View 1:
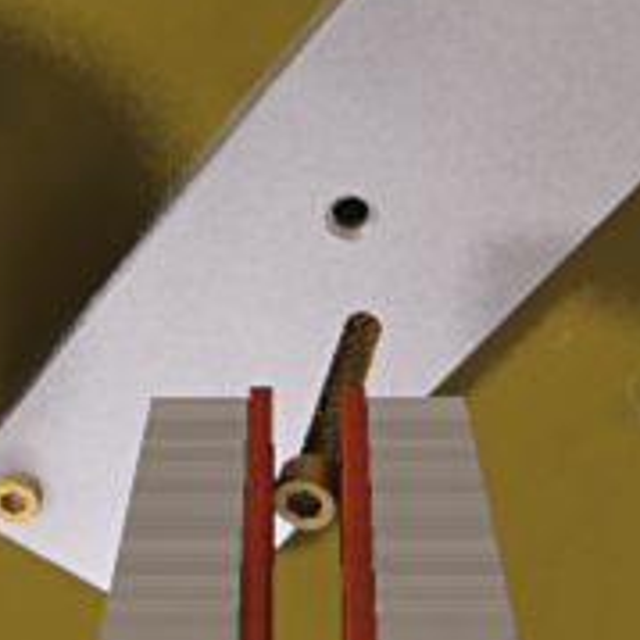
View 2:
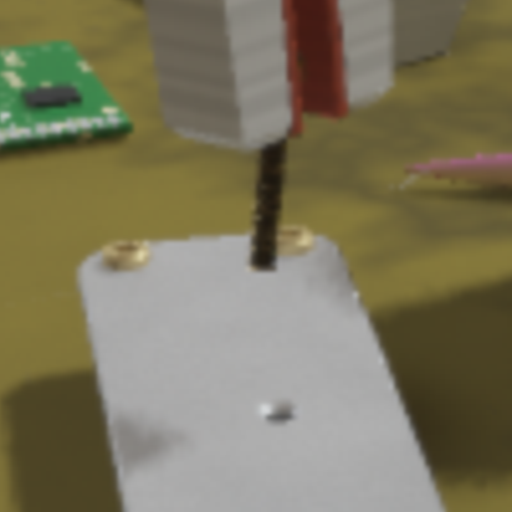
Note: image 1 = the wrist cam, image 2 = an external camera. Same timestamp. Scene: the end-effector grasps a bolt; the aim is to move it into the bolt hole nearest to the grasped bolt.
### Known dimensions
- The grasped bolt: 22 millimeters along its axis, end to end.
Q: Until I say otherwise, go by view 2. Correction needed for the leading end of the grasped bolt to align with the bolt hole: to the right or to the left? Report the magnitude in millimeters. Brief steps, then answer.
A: Tip at (261, 269), bolt hole at (279, 411)
Gap along the axis ≈ 15.4 mm
Pushed straight in, it lands at (267, 411)
Its miss has a component of 11.3 px to the left
Scale that way ≈ 9.93 px/mm
Offset = 11.3 / 9.93 = 1.1 mm
Final answer: 1.1 mm right
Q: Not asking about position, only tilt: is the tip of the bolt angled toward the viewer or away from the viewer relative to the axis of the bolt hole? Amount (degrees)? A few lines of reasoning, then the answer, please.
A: If it were straight, the bolt would be seen about 67° from end-on
It's seen about 77° from end-on
Its back end leans 77 - 67 = 10° away from the viewer, so its tip points toward the viewer
Final answer: 10° toward
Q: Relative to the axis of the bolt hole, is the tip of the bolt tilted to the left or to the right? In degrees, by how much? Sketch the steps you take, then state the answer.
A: Tip at (261, 269)
10 mm back along its center line: (270, 170)
If it were straight, that would be at (257, 175)
The difference has a component of 14.0 px to the right
At about 10.11 px/mm, that's 14.0 / 10.11 = 1.4 mm
Its back end leans asin(1.4 / 10) = 8° that way, so its tip points to the left
Final answer: 8° left
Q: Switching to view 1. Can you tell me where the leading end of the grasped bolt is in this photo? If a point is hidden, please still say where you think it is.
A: (363, 326)
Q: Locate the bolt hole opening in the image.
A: (351, 217)
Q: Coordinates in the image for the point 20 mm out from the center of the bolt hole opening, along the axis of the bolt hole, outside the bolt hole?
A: (357, 348)
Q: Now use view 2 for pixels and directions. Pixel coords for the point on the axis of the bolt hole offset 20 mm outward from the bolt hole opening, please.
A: (270, 226)
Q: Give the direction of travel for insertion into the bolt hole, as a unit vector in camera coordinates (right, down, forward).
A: [0.04, 0.96, 0.28]
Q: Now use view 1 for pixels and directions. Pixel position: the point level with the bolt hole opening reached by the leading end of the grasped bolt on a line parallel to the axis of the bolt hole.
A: (358, 227)
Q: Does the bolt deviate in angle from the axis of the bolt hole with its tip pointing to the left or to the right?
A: right
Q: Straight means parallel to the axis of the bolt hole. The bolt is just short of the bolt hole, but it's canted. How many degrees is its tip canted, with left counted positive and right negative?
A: -12°
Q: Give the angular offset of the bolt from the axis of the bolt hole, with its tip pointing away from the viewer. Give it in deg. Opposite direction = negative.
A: 0
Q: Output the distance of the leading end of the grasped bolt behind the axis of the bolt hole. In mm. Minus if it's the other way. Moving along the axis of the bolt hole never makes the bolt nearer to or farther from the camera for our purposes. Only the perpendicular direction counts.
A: +1.0
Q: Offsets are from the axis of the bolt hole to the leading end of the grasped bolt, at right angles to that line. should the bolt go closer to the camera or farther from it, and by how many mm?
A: closer to the camera, 1.0 mm
